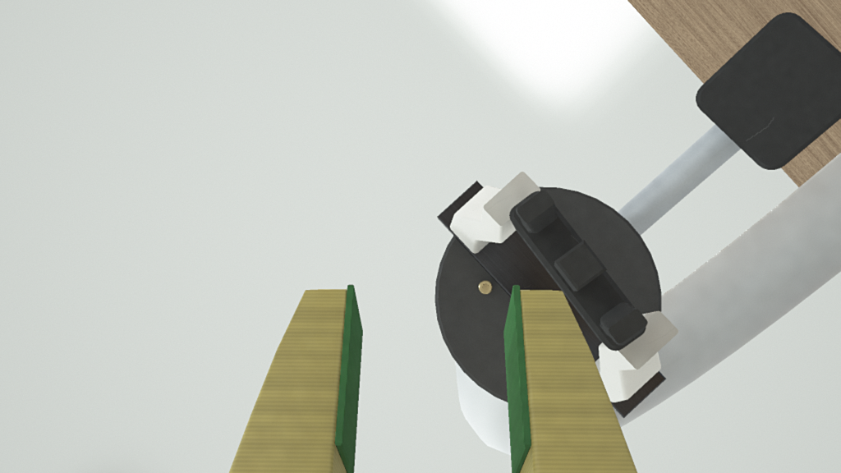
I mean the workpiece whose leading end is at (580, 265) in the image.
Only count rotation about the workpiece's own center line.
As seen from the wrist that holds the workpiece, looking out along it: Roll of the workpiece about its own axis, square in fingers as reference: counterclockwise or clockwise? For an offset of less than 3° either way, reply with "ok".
Counterclockwise
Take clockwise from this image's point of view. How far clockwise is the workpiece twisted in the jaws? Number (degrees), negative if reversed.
6
